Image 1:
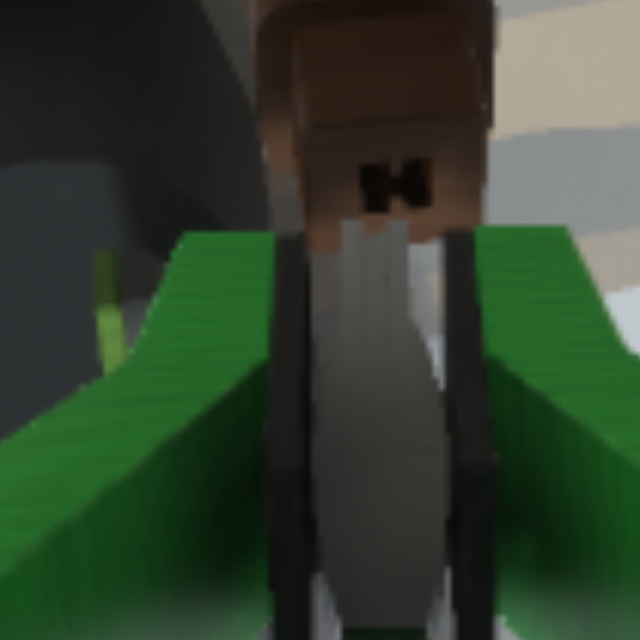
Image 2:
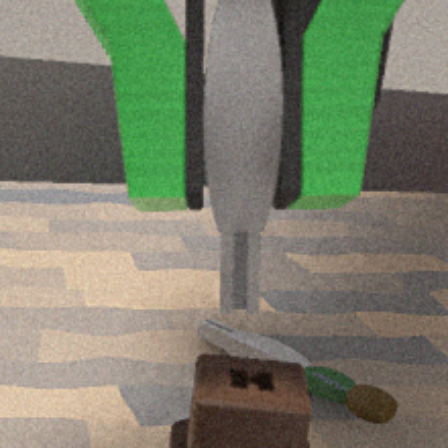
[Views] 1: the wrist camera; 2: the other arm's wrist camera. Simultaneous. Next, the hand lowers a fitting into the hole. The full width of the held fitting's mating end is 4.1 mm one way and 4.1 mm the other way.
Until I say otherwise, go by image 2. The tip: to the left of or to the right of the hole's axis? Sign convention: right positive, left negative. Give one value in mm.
-3

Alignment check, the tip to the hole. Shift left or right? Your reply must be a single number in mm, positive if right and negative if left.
+3

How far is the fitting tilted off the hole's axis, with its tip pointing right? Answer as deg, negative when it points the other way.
+6.4

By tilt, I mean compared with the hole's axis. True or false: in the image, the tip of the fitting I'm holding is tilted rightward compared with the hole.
True

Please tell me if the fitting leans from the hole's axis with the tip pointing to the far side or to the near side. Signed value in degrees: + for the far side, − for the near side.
-3.4

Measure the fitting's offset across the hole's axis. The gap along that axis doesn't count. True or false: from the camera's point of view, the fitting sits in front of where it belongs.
False

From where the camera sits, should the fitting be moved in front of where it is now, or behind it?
in front
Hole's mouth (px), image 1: (396, 186)
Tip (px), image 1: (375, 241)
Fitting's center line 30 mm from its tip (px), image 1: (383, 614)
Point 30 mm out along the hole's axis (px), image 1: (461, 551)
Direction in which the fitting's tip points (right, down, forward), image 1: [-0.01, -0.75, 0.66]
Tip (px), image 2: (238, 307)
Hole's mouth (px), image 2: (252, 380)
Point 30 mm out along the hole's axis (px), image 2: (292, 105)
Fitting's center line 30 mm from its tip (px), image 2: (243, 19)
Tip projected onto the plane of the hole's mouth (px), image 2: (230, 367)
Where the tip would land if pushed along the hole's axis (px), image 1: (361, 161)

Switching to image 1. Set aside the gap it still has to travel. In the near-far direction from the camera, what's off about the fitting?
It's too near the camera.

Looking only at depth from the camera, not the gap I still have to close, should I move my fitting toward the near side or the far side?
Toward the far side.
